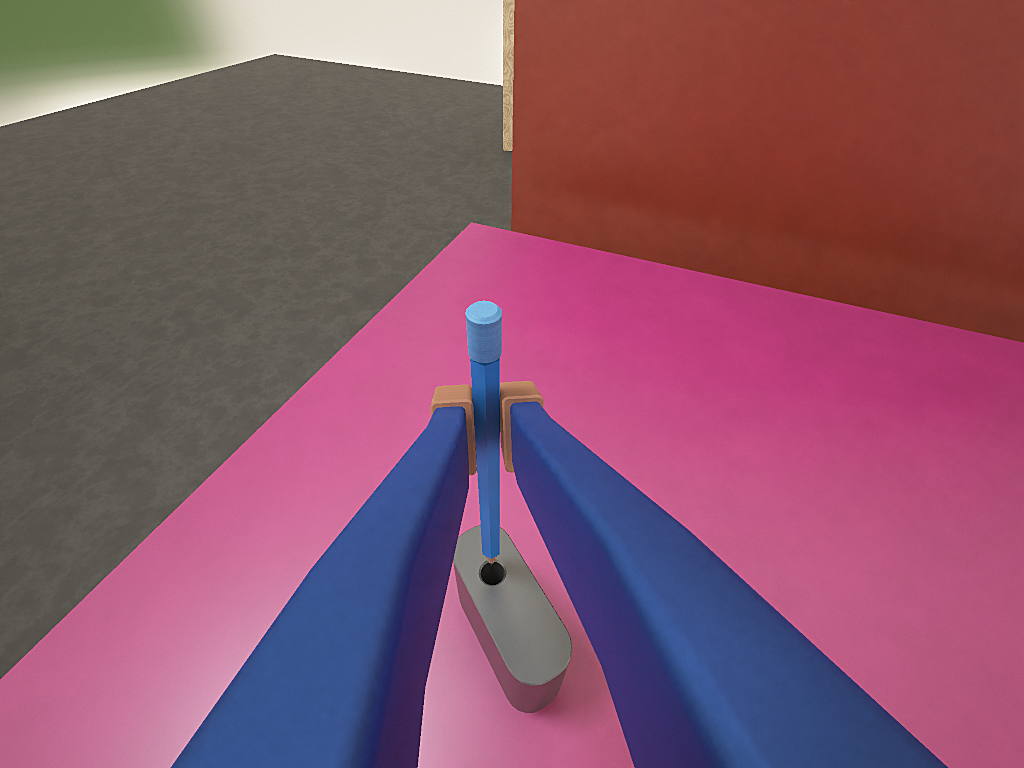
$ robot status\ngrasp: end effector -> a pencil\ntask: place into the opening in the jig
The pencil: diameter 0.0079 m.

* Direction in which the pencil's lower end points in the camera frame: [-0.03, 0.69, 0.73]
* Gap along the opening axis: 1.3 mm
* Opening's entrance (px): (492,572)
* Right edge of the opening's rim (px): (504,571)
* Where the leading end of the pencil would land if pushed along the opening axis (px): (491,565)

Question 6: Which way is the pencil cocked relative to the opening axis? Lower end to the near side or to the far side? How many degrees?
1° to the far side
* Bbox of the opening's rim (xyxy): [480, 560, 504, 584]
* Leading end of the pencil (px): (491,564)

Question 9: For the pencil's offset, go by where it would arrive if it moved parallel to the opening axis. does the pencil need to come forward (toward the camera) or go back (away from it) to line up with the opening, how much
forward, 2.8 mm
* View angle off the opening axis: 23°

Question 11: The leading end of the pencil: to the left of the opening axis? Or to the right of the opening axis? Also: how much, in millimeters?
0.3 mm left
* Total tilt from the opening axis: 1°
